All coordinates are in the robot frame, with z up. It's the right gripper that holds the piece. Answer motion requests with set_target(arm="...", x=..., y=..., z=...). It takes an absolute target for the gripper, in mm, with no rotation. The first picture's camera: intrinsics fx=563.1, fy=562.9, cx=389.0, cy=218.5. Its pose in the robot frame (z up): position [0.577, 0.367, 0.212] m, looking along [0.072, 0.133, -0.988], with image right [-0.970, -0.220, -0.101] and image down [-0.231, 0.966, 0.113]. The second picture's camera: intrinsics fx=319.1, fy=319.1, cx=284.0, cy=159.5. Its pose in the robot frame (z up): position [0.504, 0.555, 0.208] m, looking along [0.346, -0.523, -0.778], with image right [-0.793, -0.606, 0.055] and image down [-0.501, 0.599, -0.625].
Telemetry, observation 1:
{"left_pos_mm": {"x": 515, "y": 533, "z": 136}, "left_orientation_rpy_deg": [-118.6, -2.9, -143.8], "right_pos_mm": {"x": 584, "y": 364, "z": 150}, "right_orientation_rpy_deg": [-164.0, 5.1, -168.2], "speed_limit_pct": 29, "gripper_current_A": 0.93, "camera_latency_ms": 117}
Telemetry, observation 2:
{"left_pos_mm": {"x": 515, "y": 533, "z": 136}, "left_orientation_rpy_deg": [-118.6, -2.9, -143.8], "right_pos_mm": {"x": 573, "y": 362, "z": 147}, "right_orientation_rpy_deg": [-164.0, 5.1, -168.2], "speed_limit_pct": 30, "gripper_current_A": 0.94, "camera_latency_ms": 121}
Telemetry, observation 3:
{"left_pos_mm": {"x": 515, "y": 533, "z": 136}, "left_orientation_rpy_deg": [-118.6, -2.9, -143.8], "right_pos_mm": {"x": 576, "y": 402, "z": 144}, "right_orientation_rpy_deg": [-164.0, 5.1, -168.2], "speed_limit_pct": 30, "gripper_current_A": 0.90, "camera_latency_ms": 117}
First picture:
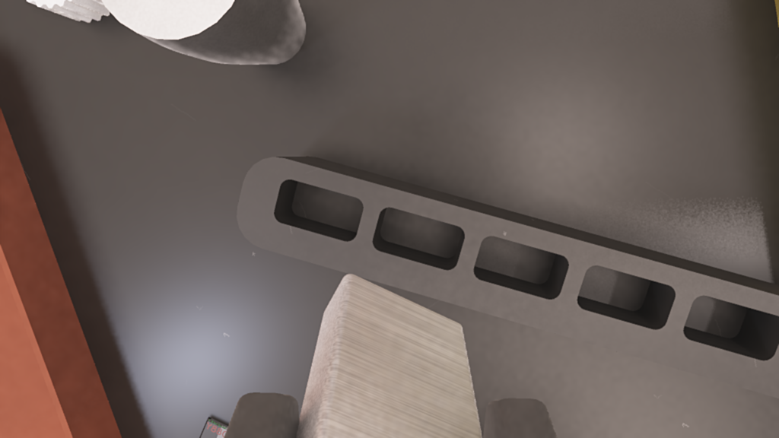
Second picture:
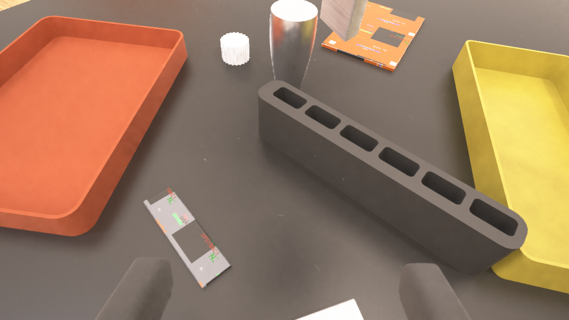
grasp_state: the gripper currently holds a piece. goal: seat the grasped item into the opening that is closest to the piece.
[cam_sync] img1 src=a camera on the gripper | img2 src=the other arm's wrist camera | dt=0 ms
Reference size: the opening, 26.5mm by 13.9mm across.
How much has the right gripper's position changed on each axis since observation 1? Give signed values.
{"x": -8, "y": 38, "z": -6}
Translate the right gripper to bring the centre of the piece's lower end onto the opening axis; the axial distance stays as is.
set_target(arm="right", x=576, y=398, z=144)
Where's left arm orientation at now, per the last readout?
[-118.6, -2.9, -143.8]
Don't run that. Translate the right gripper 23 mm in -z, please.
set_target(arm="right", x=576, y=402, z=121)
